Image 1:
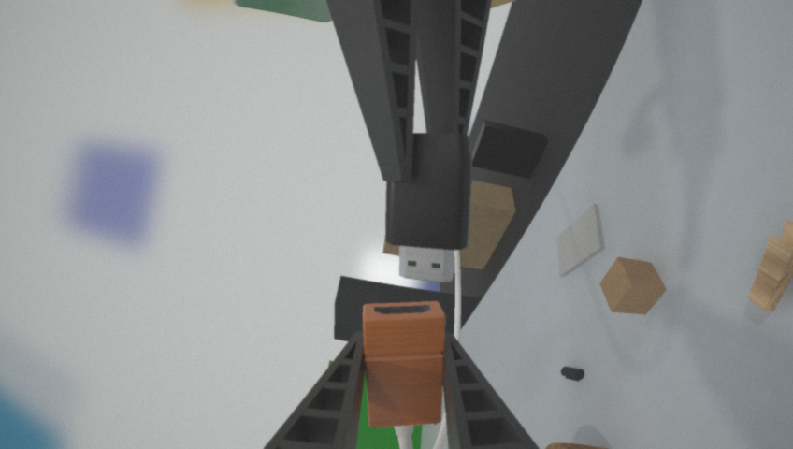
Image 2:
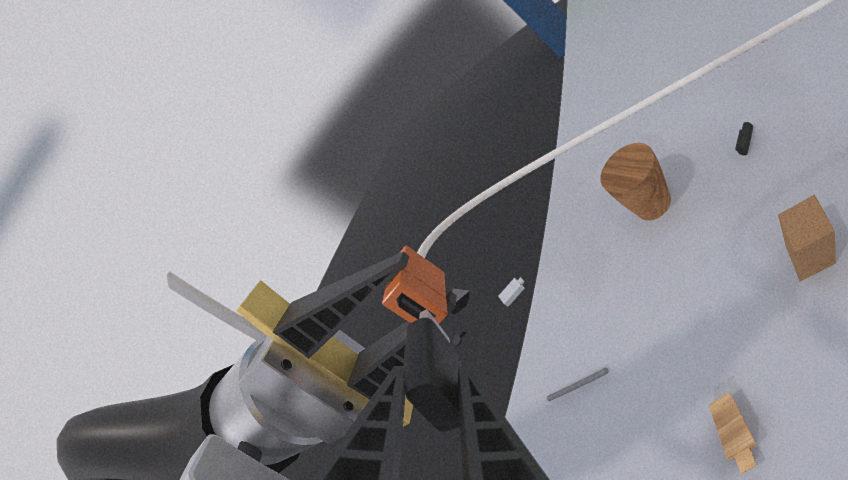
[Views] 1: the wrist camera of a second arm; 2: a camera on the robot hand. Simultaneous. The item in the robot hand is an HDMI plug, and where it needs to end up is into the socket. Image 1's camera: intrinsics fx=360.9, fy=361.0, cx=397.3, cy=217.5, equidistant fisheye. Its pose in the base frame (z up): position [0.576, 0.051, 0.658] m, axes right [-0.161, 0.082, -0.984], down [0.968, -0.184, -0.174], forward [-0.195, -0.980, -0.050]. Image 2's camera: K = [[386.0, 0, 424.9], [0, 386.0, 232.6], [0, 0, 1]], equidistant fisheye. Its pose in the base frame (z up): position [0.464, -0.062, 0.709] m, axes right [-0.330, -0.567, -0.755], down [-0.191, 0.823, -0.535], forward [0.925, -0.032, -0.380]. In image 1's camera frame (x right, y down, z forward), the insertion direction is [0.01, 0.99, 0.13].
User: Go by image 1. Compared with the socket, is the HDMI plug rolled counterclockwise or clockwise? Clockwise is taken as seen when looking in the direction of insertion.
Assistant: clockwise

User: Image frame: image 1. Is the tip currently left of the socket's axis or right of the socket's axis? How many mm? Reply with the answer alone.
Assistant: right, 5.8 mm

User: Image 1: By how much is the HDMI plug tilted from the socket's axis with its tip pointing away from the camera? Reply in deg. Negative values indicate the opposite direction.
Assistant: +1

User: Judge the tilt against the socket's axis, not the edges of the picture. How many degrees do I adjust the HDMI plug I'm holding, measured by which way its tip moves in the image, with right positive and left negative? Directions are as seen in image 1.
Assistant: 2°

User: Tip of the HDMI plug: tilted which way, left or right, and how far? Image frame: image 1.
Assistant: 2° to the left

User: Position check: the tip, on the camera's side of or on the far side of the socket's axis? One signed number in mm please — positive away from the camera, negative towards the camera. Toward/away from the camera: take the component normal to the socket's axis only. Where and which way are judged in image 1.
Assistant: +2.7

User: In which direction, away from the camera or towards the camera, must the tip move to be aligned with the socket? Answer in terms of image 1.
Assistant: towards
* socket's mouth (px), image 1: (402, 309)
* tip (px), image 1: (425, 278)
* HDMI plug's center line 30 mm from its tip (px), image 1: (429, 161)
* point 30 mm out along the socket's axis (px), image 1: (401, 192)
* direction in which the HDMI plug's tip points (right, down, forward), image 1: [-0.03, 0.99, 0.14]
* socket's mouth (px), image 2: (414, 309)
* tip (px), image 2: (432, 326)
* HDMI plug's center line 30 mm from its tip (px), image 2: (435, 391)
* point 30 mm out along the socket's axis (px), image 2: (411, 364)
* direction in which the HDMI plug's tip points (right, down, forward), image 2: [-0.01, -0.36, 0.93]
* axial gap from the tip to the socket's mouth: 7.7 mm
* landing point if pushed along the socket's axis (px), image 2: (432, 314)
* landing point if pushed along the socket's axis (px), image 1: (425, 305)

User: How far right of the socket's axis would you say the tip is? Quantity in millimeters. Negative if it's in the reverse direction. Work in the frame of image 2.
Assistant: +6.1
